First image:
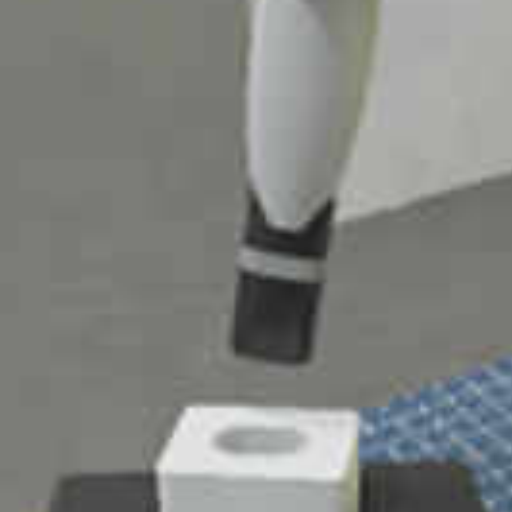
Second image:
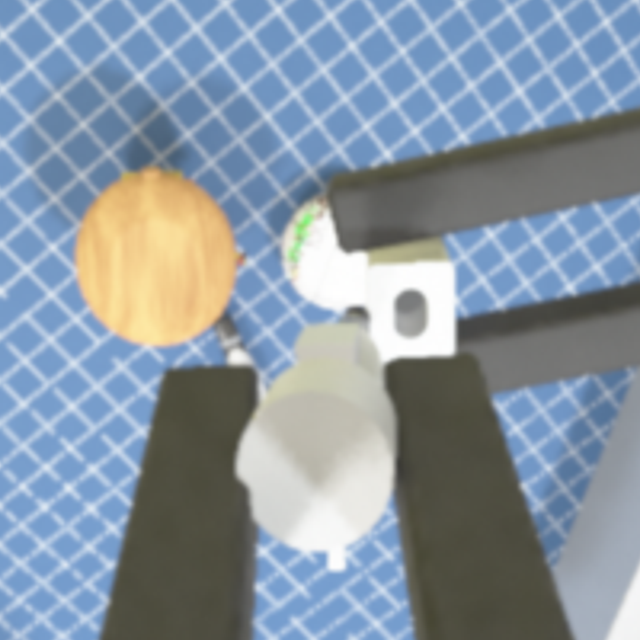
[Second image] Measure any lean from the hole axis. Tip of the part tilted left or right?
Right
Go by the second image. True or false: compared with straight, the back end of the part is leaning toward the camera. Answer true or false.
true
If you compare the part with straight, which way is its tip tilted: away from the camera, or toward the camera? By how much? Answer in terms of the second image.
Away from the camera, 9.8 degrees
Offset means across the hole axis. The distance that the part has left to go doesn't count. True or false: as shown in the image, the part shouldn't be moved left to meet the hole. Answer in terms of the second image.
True
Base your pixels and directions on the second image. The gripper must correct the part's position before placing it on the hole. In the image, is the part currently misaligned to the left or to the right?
To the left
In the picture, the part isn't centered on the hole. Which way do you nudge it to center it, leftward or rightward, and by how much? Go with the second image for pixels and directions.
Rightward, 8.6 mm
